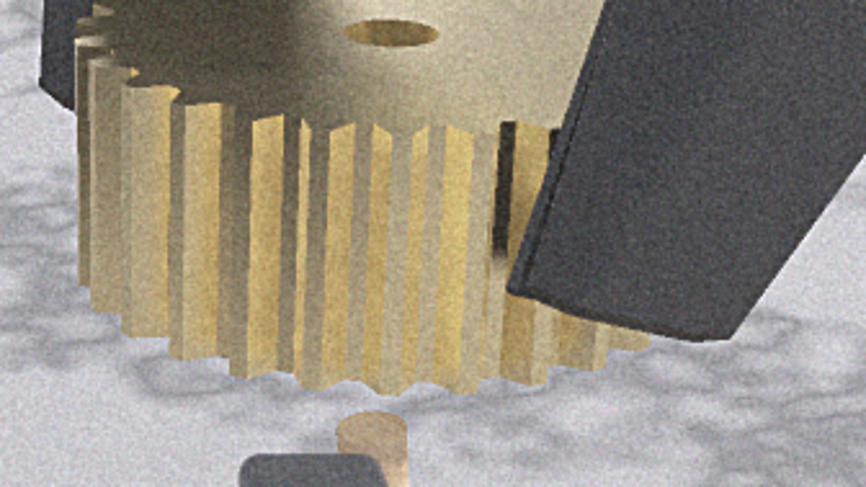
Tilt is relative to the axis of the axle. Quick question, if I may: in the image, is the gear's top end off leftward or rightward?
It is off 3° rightward.
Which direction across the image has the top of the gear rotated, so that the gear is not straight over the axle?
Right
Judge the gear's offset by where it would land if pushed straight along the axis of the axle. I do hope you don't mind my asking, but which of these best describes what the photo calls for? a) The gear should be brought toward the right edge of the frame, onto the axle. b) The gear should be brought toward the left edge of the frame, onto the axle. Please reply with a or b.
b
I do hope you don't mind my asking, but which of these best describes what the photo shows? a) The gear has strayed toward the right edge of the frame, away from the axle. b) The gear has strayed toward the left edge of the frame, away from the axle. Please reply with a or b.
a
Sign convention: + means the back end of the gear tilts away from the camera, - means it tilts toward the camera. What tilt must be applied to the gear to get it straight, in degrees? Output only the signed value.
-3
